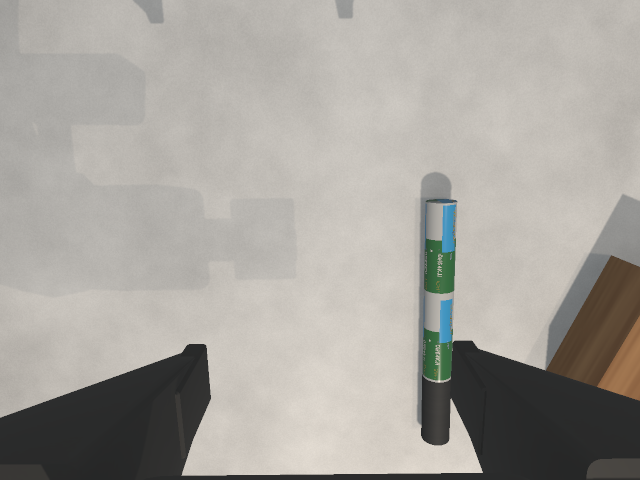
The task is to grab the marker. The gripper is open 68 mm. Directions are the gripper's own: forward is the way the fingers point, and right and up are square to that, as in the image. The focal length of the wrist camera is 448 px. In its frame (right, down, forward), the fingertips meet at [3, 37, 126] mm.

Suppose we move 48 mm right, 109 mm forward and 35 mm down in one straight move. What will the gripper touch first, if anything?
Nothing
